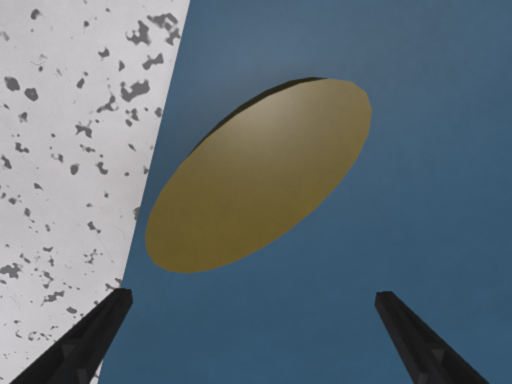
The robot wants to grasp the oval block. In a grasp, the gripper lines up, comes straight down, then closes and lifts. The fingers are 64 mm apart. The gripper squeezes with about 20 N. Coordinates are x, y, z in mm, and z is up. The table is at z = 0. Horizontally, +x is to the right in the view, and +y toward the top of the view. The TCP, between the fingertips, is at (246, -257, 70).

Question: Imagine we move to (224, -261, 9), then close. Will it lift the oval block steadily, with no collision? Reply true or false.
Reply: false

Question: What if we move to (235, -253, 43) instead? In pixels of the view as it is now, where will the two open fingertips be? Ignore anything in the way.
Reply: (125, 234) and (315, 237)

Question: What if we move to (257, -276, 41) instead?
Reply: (197, 288) and (371, 290)

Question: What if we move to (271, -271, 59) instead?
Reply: (232, 309) and (437, 312)

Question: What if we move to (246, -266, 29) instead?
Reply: (172, 247) and (336, 249)

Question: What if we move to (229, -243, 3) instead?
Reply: (143, 171) and (287, 173)

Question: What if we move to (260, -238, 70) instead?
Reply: (178, 230) and (440, 233)

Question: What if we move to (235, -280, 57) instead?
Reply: (122, 326) and (318, 328)
